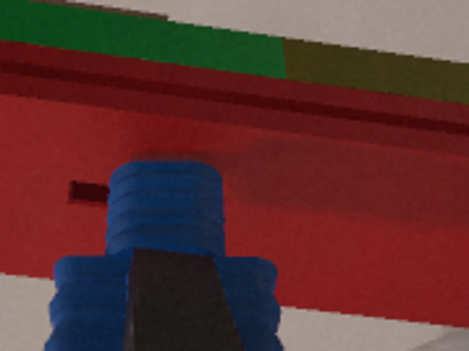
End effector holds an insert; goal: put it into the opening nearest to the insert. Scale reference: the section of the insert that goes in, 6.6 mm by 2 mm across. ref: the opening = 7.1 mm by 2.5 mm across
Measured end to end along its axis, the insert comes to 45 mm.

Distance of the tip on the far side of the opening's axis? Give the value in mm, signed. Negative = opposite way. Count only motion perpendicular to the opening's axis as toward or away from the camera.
-5.6
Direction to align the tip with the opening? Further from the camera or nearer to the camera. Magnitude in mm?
5.6 mm further
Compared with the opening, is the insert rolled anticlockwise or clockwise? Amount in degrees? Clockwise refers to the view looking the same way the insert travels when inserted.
9° anticlockwise
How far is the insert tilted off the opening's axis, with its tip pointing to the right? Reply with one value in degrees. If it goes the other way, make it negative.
0
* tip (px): [166, 161]
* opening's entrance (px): [107, 197]
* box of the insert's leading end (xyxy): [131, 153, 201, 168]
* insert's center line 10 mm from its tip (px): [165, 238]
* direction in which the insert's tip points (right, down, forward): [0.03, -0.72, 0.70]
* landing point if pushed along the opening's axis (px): [166, 157]
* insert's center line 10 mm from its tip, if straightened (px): [165, 238]
